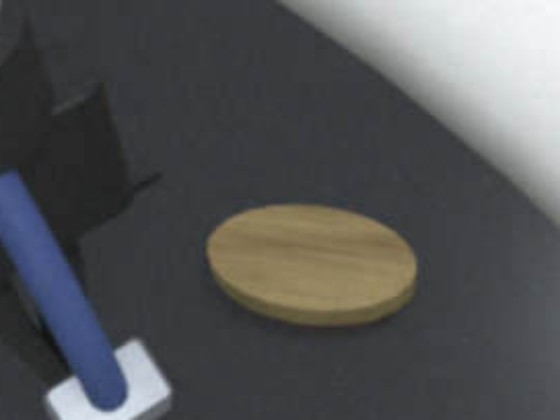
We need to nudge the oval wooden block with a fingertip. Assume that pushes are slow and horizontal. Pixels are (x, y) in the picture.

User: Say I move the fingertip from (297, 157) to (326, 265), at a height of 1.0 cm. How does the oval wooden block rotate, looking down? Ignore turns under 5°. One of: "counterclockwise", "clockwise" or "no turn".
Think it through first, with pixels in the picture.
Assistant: In the picture, it goes mostly down.
The center of mass is at (312, 263).
The push's line passes right of the center of mass.
Pushing down, right of the center of mass, turns it clockwise.
Answer: clockwise
